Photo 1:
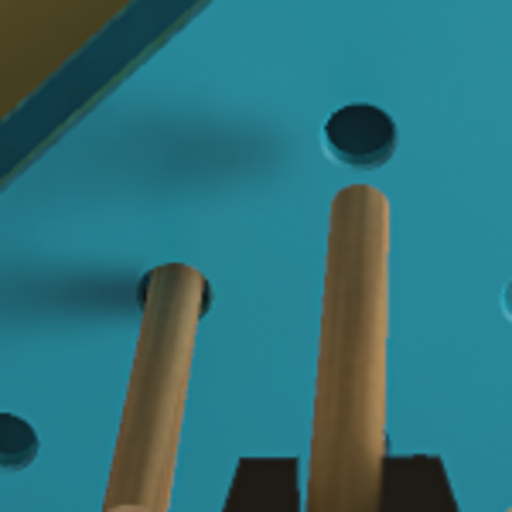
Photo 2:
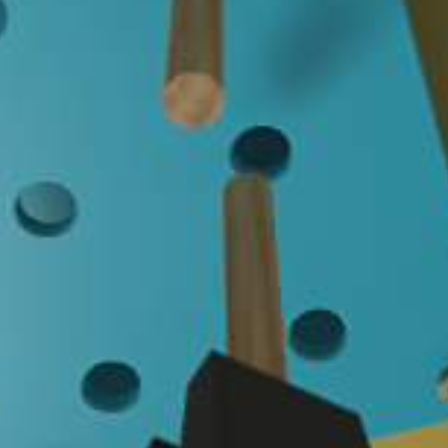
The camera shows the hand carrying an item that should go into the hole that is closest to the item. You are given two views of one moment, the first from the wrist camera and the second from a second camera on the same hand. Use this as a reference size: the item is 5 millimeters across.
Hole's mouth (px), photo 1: x=358, y=137
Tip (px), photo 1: x=359, y=209
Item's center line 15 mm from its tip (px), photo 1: x=353, y=335
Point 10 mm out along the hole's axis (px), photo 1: x=358, y=207
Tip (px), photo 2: x=247, y=194
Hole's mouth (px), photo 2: x=262, y=154
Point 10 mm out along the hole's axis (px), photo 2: x=265, y=216
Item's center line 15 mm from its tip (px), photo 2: x=253, y=300
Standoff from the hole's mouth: 7.7 mm
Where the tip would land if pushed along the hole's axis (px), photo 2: x=246, y=147
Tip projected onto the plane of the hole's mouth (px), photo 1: x=359, y=155

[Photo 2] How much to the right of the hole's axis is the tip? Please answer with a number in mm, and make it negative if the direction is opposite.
-1.7

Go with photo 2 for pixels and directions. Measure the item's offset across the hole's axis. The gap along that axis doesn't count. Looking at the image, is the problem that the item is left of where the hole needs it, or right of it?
It's left of it.

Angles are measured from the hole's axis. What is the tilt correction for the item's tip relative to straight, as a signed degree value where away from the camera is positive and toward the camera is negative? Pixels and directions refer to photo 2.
-2°

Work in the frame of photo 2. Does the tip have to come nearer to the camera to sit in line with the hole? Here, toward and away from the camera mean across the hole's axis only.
No

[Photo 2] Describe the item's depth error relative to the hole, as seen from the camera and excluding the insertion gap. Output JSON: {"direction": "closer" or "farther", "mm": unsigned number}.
{"direction": "closer", "mm": 0.9}
